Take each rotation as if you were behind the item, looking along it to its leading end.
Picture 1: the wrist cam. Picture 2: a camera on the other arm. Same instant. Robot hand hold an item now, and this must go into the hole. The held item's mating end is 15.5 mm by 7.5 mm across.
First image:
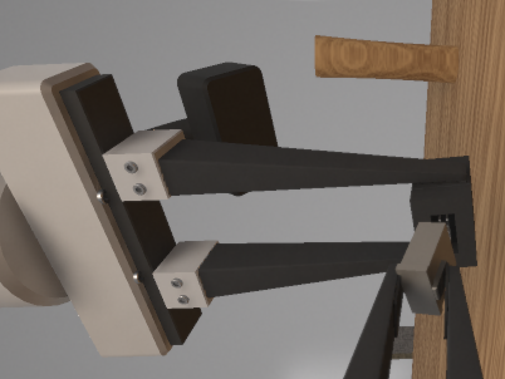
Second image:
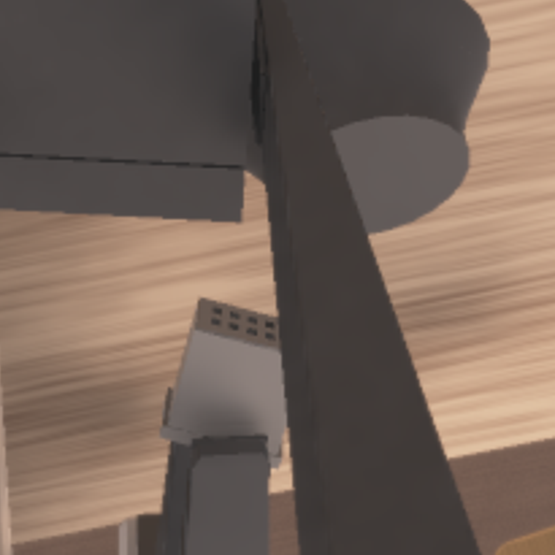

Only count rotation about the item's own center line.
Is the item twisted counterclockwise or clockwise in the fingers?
counterclockwise
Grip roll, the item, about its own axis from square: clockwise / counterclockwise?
counterclockwise
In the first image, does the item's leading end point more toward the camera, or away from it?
away
